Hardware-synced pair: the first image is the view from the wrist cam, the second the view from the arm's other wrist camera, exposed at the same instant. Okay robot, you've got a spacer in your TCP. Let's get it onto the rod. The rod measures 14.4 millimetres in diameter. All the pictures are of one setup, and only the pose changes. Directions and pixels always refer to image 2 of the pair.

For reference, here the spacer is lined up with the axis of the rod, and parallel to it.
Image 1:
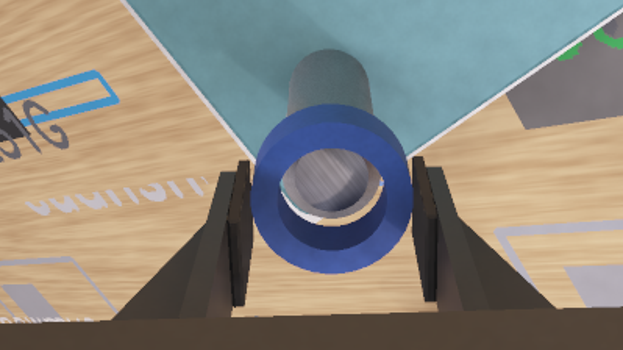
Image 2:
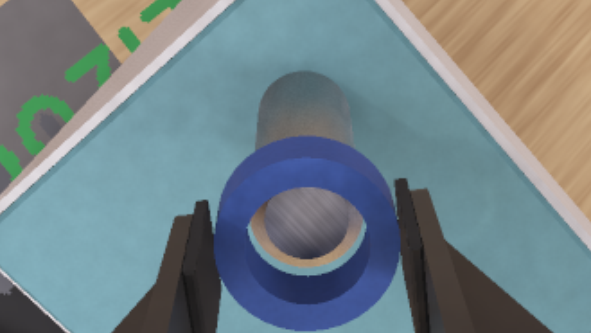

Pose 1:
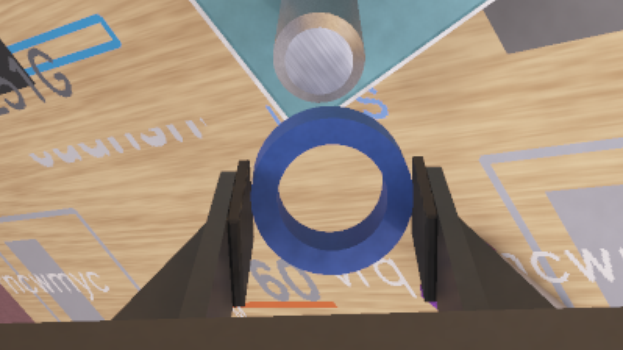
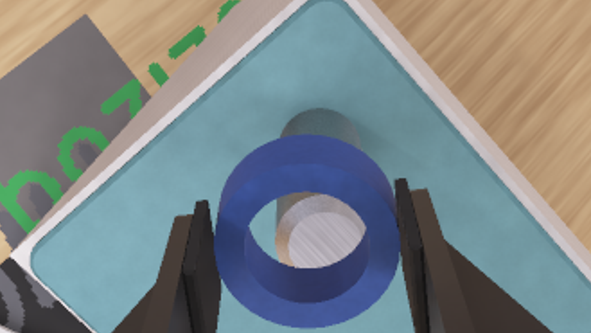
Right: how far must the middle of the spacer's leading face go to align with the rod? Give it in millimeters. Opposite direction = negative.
2

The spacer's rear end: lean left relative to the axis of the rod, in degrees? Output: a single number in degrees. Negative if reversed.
1.4

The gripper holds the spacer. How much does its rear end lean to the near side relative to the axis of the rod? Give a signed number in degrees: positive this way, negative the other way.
-6.0

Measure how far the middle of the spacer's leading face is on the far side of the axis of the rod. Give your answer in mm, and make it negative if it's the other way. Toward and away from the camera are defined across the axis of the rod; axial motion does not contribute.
-12

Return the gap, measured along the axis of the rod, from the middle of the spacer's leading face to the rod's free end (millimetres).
20

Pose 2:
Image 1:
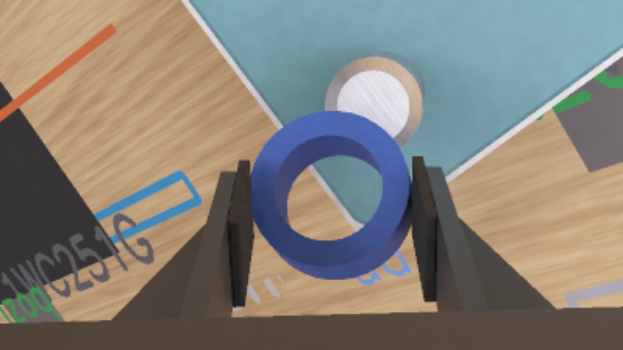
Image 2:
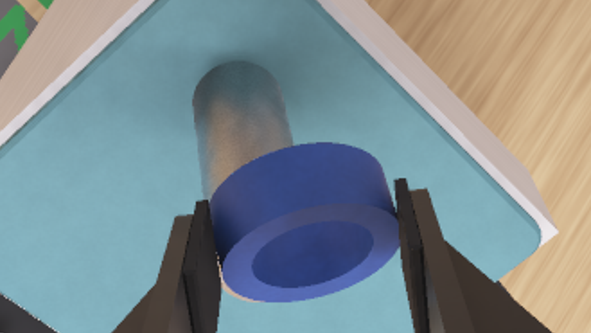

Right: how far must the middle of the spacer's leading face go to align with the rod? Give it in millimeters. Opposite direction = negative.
-5

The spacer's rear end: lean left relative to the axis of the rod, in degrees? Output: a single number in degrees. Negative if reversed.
-3.3

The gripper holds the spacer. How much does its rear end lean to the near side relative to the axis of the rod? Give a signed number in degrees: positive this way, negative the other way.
-25.2

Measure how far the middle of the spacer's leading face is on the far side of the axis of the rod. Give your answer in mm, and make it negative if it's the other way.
-13

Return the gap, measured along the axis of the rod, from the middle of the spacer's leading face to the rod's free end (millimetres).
5

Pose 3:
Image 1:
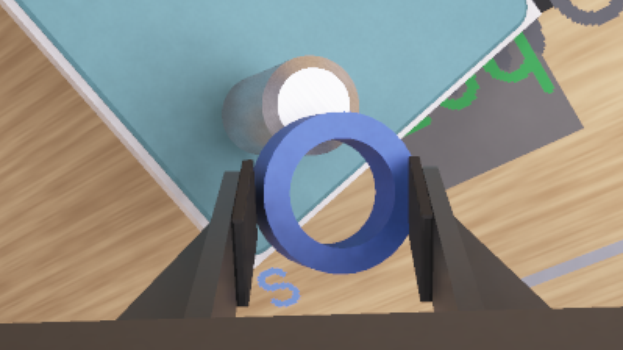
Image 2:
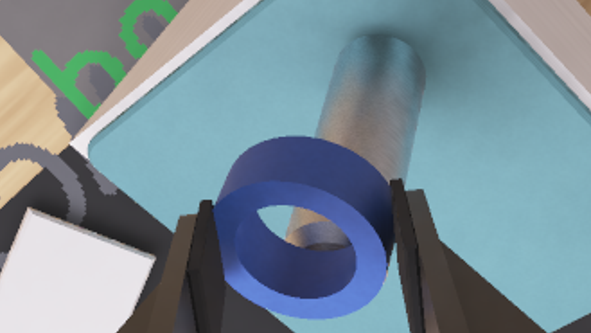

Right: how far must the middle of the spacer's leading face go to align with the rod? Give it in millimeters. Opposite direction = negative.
5

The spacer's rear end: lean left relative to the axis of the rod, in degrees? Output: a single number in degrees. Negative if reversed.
2.9

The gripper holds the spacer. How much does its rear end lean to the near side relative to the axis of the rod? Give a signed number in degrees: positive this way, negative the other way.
-1.4

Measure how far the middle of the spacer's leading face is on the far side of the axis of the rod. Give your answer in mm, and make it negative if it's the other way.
-12

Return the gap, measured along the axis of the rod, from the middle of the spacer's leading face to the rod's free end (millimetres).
1
